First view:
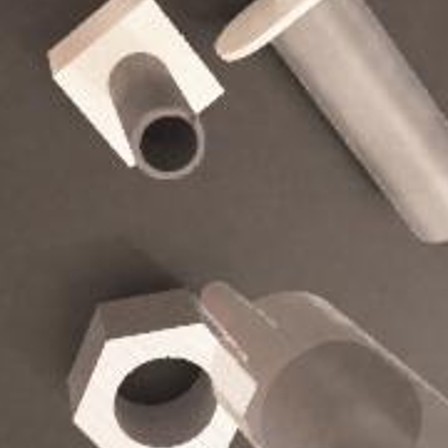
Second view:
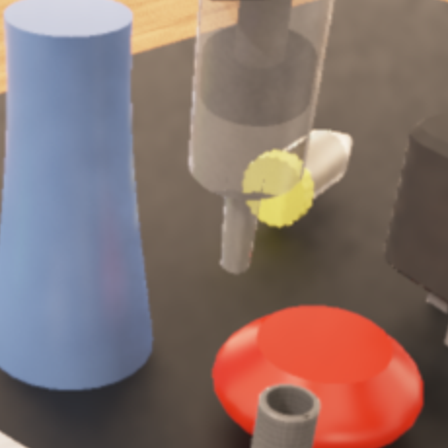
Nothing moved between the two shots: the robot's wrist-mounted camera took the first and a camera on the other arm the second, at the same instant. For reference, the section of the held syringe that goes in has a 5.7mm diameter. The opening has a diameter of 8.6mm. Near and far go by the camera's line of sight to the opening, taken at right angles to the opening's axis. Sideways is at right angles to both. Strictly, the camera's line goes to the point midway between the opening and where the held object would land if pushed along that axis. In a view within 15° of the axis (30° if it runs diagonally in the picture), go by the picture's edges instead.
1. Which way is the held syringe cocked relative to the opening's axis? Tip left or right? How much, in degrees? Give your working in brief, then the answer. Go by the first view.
Tip at [216, 297]
30 mm back along its center line: [322, 402]
If it were straight, that would be at [268, 417]
The difference has a component of 55.2 px right
At about 9.5 px/mm, that's 55.2 / 9.5 = 5.8 mm
Its back end leans asin(5.8 / 30) = 11° that way, so its tip points left
Final answer: Left, 11°

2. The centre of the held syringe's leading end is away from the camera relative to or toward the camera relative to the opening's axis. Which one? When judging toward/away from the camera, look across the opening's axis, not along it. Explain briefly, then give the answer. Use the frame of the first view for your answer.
The first view: tip at [216, 297], opening at [169, 144]
The second view: tip at [235, 263], opening at [289, 400]
Let g be the gap along the axis, d the offset away from the first view's camera, and s the offset to the right in the first view
s ≈ -3.0 mm
In the first view it looks 20.3 mm out along the axis: 0.33 g + 0.94 d + 0.03 s = 20.3
In the second view it looks 20.7 mm out along the axis: 0.8 g - 0.19 d - 0.57 s = 20.7
Solving: g = 26.7 mm, d = 12.3 mm
Final answer: Away
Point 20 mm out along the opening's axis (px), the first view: [192, 190]
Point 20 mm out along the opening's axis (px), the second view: [306, 306]
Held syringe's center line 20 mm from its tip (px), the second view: [247, 161]
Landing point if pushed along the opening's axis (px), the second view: [220, 393]
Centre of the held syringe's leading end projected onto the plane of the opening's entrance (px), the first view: [183, 222]
